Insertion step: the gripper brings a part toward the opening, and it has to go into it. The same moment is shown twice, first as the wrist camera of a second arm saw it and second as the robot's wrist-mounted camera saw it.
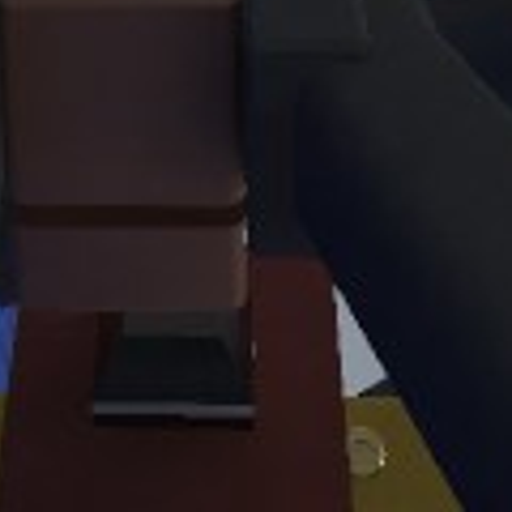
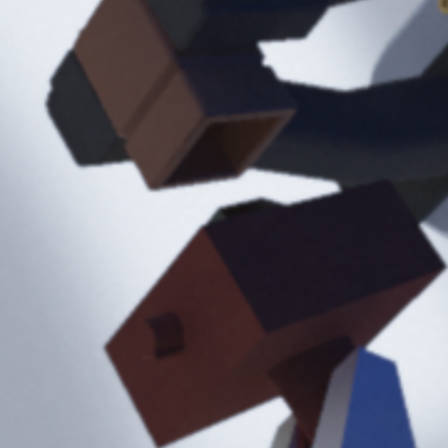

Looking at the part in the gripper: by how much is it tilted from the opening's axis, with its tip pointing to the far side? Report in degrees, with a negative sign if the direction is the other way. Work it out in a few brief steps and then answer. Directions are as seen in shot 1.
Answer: Tip at (173, 303)
10 mm back along its center line: (176, 419)
If it were straight, that would be at (176, 414)
The difference has a component of 5.0 px to the near side
At about 10.27 px/mm, that's 5.0 / 10.27 = 0.5 mm
Its rear end leans asin(0.5 / 10) = 3° that way, so its tip points to the far side
Final answer: 3

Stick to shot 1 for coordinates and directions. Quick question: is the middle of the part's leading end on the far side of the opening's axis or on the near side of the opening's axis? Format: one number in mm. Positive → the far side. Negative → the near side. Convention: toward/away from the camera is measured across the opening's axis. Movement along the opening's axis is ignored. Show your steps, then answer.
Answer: Shot 1: tip at (173, 303), opening at (131, 236)
Shot 2: tip at (226, 218), opening at (224, 150)
Let g be the gap along the axis, d the offset away from shot 1's camera, and s the offset to the right in shot 1
s ≈ 2.8 mm
In shot 1 it looks 4.6 mm out along the axis: 0.78 g - 0.63 d + 0.01 s = 4.6
In shot 2 it looks -3.8 mm across the axis (right is positive): -0.68 d - 0.74 s = -3.8
Solving: g = 7.9 mm, d = 2.5 mm
Final answer: 2.5

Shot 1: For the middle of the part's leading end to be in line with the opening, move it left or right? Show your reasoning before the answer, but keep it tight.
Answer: Tip at (173, 303), opening at (131, 236)
Gap along the axis ≈ 7.9 mm
Pushed straight in, it lands at (170, 211)
Its miss has a component of 39.4 px right
Scale that way ≈ 14.34 px/mm
Offset = 39.4 / 14.34 = 2.7 mm
Final answer: Left
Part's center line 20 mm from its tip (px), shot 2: (312, 360)
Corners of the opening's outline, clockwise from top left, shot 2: (210, 124), (282, 117), (237, 173), (165, 183)
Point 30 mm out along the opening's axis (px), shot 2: (344, 360)
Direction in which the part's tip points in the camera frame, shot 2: [-0.54, -0.75, 0.37]
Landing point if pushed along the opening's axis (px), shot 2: (197, 165)

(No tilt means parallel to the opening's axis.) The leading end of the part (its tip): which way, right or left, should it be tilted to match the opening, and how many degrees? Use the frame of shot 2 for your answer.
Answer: Right, 2°

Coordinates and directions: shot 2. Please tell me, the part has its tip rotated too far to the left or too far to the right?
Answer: Too far to the left.

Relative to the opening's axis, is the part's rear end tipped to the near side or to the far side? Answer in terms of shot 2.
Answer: Far side

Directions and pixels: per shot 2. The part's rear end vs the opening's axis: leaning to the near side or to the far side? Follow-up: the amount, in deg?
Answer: Far side, 2 degrees
